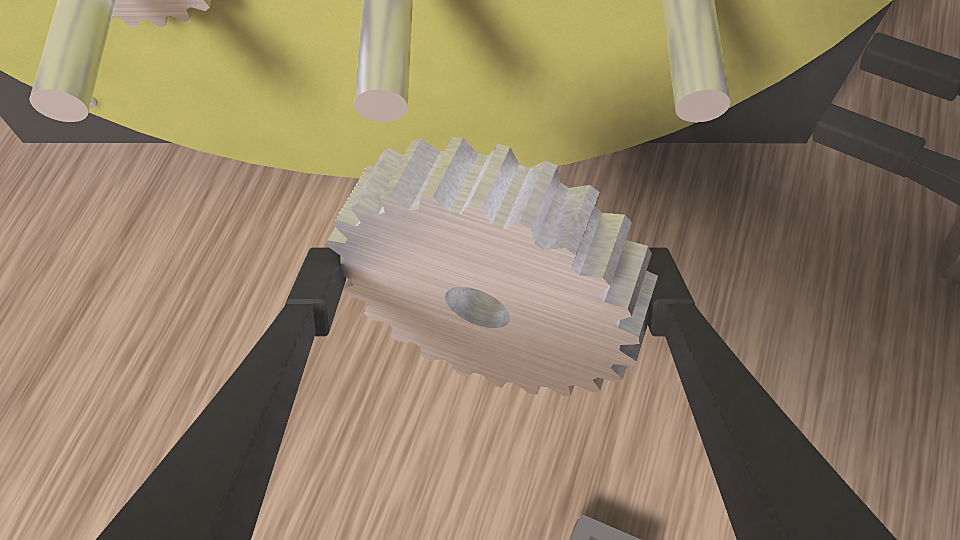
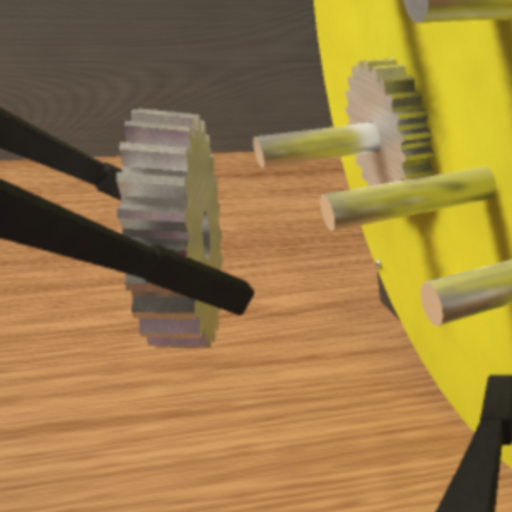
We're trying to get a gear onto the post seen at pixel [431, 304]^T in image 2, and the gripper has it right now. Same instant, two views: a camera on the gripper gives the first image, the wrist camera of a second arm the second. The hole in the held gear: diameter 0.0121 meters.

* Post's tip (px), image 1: (702, 106)
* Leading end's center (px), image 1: (501, 252)
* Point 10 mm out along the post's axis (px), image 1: (708, 145)
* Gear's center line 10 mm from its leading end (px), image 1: (482, 295)
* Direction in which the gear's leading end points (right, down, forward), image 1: [0.35, -0.78, 0.52]
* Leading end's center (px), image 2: (206, 235)
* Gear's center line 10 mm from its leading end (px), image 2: (162, 233)
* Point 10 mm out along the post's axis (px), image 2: (395, 314)
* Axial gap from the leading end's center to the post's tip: 40.4 mm
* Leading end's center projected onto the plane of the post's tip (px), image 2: (356, 207)
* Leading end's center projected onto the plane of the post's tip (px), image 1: (499, 75)
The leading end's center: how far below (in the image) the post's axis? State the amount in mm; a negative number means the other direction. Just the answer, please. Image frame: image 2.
-28.9
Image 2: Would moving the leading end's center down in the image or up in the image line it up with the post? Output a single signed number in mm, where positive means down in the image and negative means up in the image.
28.9
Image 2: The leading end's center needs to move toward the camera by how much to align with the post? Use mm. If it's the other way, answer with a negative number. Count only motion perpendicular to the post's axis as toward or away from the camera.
34.4
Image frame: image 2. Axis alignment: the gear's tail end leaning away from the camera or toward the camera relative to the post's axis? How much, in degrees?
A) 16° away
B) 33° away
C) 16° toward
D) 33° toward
A
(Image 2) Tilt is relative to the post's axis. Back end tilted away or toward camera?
away
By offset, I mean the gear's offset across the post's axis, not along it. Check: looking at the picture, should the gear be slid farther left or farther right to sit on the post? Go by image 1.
Farther right
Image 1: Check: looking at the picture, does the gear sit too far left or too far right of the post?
Too far left
